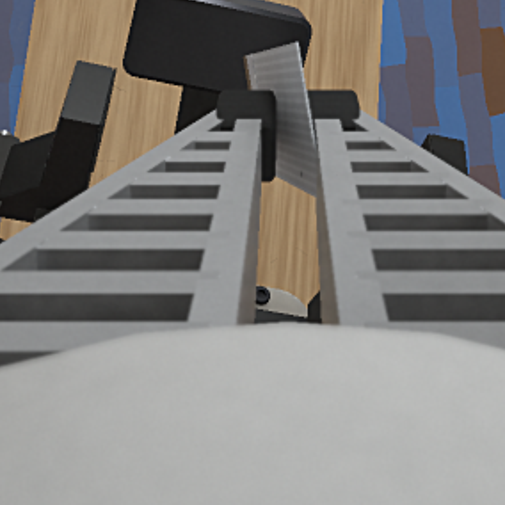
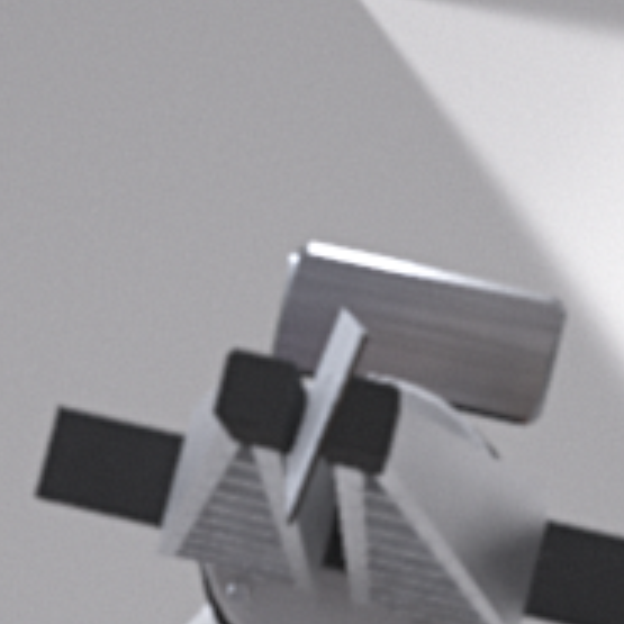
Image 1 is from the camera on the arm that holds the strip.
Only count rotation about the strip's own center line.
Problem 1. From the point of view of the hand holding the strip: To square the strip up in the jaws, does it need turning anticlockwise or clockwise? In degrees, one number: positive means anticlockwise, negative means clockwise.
-10.0
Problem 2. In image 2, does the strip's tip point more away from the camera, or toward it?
toward
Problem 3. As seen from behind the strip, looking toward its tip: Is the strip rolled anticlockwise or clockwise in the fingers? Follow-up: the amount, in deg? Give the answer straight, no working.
anticlockwise, 10.0°
